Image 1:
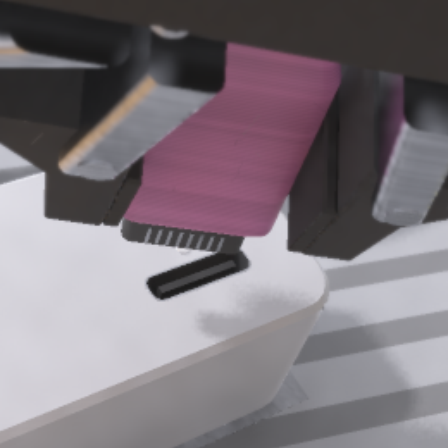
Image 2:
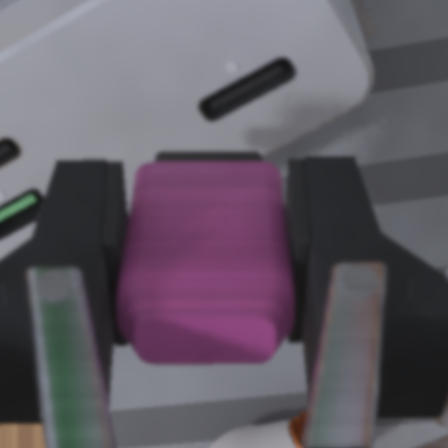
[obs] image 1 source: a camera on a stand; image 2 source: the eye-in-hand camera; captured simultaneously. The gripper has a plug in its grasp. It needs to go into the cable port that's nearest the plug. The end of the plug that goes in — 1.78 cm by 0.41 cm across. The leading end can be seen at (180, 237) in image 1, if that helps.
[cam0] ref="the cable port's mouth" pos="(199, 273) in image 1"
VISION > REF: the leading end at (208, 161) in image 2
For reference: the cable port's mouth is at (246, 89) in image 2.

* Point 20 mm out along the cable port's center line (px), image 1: (231, 195)
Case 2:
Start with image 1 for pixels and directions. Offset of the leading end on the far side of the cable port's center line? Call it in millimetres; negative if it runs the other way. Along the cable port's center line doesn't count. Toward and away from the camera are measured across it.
-7.5
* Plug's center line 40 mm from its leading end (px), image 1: (252, 52)
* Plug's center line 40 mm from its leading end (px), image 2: (205, 310)
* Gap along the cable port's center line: 15.7 mm
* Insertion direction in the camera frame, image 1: [-0.32, 0.59, 0.74]
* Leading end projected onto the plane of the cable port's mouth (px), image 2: (208, 119)
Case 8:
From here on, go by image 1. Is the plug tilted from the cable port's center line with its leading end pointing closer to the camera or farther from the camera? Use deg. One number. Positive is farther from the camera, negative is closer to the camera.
+1
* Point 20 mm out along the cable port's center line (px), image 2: (250, 142)
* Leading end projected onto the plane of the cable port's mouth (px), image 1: (157, 297)
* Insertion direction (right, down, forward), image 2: [0.00, -0.46, 0.89]
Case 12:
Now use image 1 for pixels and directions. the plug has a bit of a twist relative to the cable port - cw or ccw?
cw
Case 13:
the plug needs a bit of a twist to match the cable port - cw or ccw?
ccw
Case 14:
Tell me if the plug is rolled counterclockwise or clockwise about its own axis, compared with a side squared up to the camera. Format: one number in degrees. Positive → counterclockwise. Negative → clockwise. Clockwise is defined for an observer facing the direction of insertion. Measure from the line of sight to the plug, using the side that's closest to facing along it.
+17
